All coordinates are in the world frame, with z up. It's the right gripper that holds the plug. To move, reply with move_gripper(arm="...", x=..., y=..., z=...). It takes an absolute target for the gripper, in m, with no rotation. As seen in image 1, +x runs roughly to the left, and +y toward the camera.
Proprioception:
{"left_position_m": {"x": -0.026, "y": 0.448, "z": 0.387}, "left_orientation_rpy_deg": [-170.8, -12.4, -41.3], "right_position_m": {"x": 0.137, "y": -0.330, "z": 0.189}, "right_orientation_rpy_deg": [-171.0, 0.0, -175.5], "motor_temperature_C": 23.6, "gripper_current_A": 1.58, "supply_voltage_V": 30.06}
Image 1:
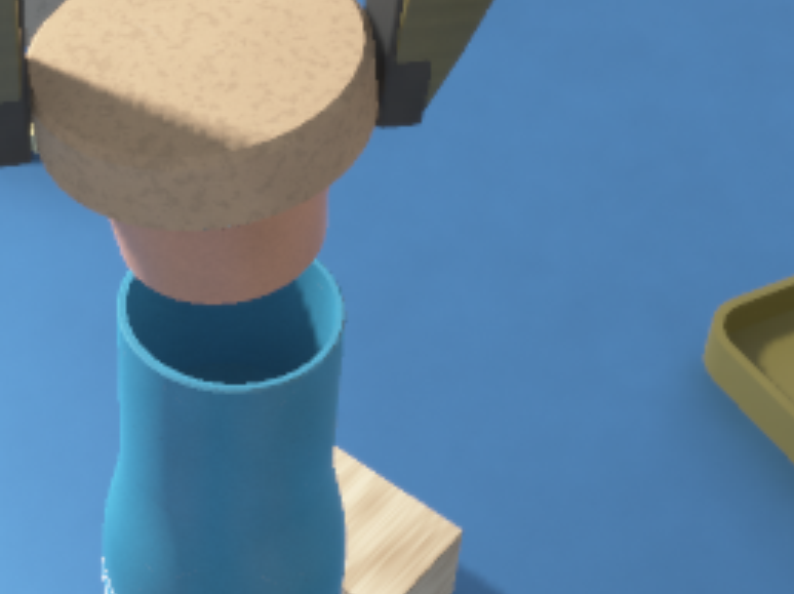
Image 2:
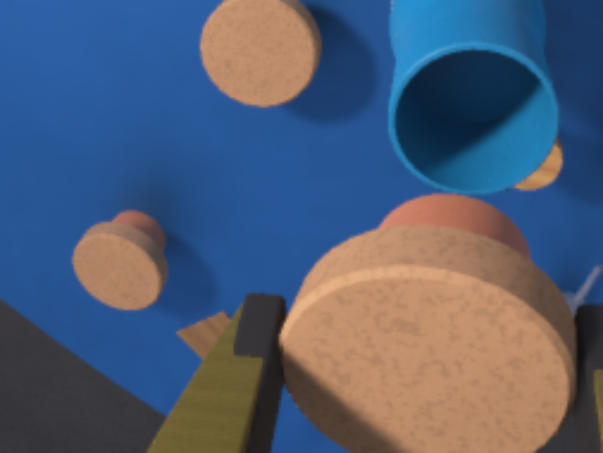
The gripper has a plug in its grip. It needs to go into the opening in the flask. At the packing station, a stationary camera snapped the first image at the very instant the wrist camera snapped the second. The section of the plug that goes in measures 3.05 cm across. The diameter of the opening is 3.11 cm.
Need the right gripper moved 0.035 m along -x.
move_gripper(arm="right", x=0.102, y=-0.330, z=0.189)
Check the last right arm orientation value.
[-171.0, 0.0, -175.5]
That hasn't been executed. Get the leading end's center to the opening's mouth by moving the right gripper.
move_gripper(arm="right", x=0.134, y=-0.343, z=0.161)
